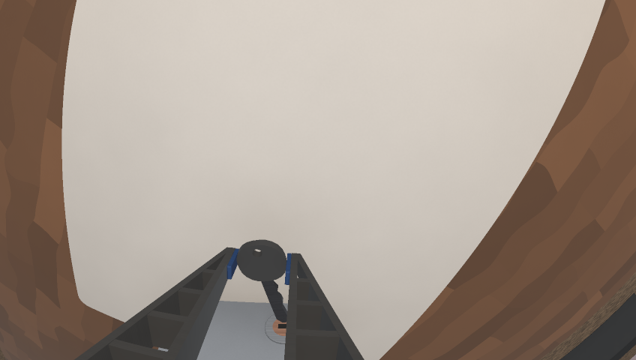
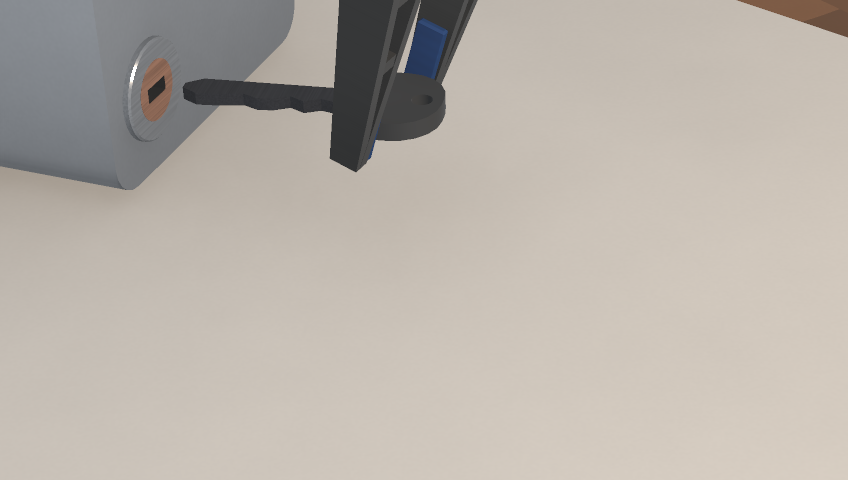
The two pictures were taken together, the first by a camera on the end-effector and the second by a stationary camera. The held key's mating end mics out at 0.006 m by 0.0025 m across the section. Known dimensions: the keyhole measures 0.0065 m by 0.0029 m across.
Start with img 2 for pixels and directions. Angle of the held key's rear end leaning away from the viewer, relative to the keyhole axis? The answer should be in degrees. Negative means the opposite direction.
8
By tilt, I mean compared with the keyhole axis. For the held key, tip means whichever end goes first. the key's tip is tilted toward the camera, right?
yes
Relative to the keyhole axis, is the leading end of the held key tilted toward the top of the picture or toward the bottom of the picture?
down
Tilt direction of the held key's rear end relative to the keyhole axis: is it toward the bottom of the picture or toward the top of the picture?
up
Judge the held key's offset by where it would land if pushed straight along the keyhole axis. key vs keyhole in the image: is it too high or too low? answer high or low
high
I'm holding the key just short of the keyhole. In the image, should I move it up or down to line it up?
down
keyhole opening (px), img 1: (284,326)
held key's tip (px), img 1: (284,320)
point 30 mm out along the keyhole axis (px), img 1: (280,285)
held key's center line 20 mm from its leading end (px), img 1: (273,293)
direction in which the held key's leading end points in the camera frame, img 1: [0.18, 0.87, 0.46]
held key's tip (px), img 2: (184,90)
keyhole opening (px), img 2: (156,89)
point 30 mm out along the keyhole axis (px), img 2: (301,113)
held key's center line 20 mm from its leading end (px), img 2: (288,98)
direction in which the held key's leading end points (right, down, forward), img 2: [-0.98, -0.08, 0.20]
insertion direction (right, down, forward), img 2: [-0.93, -0.17, 0.34]
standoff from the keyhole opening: 6.3 mm
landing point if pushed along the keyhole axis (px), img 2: (155,85)
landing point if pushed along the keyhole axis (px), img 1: (285,327)
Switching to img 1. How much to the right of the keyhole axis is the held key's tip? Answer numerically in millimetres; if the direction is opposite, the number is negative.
0.2
